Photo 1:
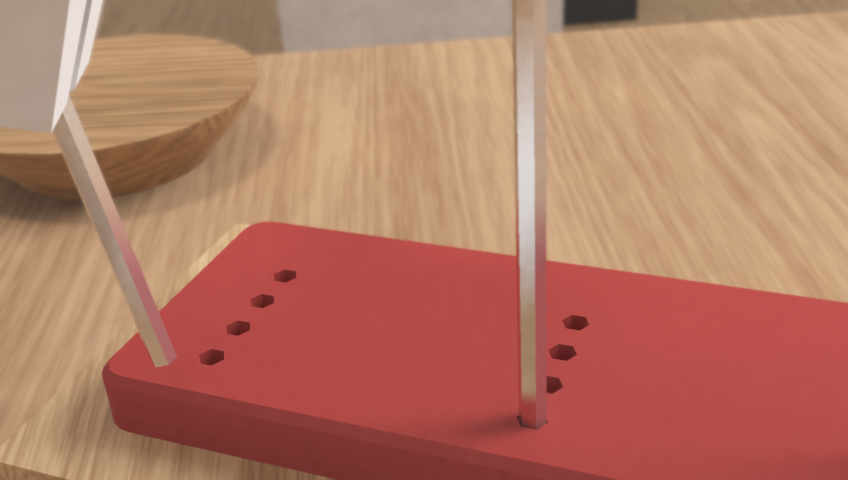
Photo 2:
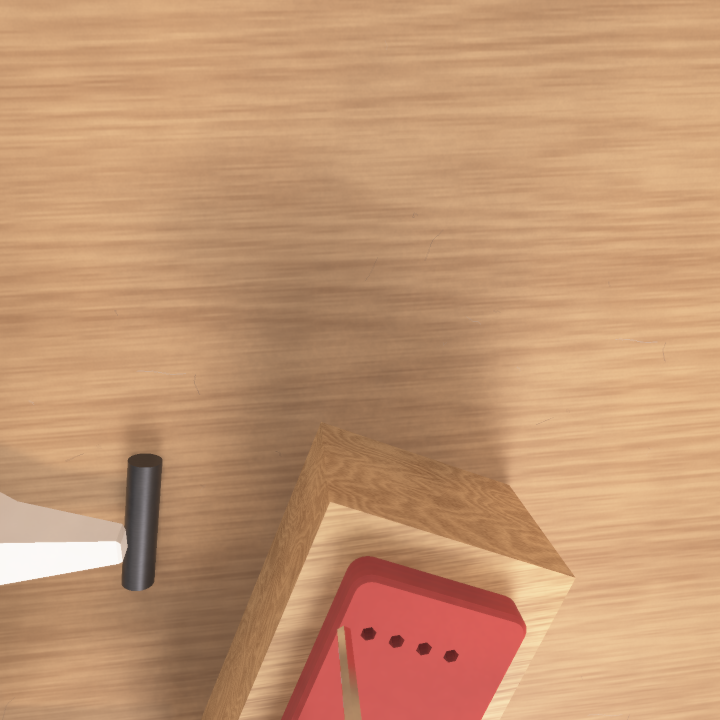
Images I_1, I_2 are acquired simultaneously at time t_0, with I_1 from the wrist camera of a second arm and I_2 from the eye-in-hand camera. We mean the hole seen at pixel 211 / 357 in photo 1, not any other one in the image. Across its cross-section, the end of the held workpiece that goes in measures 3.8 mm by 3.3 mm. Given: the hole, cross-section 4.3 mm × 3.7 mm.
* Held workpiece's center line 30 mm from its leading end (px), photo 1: [86, 173]

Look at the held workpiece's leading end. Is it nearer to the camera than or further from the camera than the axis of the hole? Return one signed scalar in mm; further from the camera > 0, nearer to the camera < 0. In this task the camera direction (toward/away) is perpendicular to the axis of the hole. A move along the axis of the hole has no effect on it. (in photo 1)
-5.0

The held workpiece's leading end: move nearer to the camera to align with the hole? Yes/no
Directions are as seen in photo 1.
No
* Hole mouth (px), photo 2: [368, 633]
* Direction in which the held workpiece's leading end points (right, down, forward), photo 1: [0.21, 0.84, 0.50]

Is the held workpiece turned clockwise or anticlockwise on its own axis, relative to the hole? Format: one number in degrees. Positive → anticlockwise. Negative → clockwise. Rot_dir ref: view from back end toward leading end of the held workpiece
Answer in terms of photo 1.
+22

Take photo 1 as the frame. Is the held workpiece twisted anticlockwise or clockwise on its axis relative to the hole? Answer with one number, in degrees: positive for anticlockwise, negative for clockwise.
+22
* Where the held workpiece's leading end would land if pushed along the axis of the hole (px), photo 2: [342, 619]
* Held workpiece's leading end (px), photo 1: [164, 360]

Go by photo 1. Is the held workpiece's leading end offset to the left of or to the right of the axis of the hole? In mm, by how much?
Left, 6.5 mm

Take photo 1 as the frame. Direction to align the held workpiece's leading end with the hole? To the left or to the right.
Right
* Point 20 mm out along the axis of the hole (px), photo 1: [188, 239]
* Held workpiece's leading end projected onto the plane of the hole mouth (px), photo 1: [170, 386]

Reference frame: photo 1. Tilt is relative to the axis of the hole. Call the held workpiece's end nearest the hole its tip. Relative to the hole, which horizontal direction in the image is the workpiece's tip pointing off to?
Right
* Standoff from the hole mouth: 4.6 mm
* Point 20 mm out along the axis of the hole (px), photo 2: [378, 695]
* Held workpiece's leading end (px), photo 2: [343, 632]
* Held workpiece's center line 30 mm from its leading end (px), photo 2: [352, 716]
